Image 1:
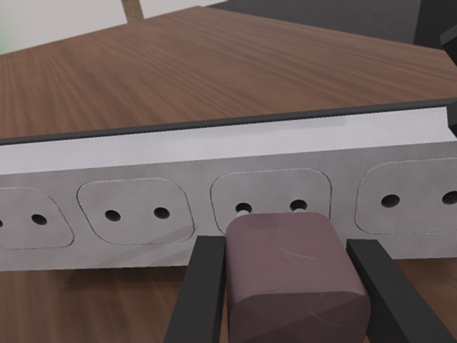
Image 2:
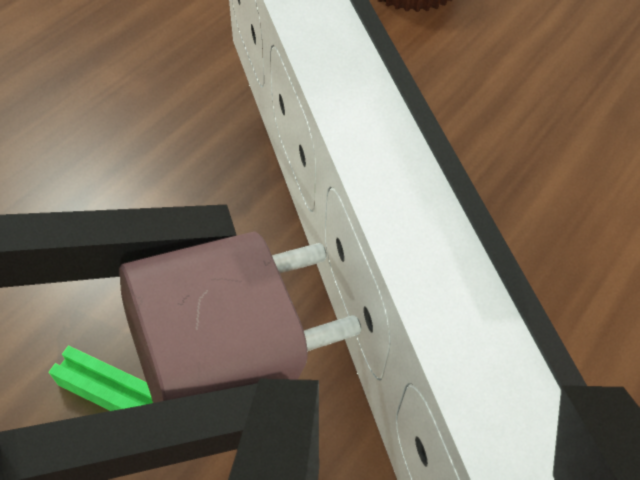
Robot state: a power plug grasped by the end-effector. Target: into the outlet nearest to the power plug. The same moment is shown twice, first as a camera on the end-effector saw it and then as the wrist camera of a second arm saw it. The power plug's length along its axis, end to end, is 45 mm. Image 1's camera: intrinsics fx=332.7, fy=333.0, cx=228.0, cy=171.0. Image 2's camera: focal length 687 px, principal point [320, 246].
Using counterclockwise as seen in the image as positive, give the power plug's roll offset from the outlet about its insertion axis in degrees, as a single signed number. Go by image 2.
-6

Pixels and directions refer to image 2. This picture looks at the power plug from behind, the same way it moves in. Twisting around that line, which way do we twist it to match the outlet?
Counterclockwise.
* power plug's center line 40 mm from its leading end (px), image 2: [164, 339]

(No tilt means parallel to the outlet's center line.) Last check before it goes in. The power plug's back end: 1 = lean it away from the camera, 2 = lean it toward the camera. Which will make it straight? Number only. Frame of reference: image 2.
1

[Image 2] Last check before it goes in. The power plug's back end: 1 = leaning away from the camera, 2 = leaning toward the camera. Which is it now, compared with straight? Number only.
2
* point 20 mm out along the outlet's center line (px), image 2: [267, 306]
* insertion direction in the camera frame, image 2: [0.95, -0.24, 0.19]

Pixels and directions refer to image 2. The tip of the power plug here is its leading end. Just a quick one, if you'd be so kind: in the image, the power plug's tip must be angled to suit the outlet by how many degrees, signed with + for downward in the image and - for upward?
+2°

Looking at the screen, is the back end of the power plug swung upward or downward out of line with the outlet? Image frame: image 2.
downward
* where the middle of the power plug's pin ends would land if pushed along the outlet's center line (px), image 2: [353, 283]
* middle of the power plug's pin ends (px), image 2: [340, 287]
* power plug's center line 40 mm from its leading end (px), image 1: [294, 310]
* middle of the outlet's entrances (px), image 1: [270, 207]

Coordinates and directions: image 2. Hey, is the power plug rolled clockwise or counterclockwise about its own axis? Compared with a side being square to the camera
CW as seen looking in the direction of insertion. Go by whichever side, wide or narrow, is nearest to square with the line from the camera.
counterclockwise
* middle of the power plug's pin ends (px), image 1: [271, 213]
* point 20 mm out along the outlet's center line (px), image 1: [272, 252]
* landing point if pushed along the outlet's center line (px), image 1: [270, 207]
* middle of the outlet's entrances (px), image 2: [353, 283]

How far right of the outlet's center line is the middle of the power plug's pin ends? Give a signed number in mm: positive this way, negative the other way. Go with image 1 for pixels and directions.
0
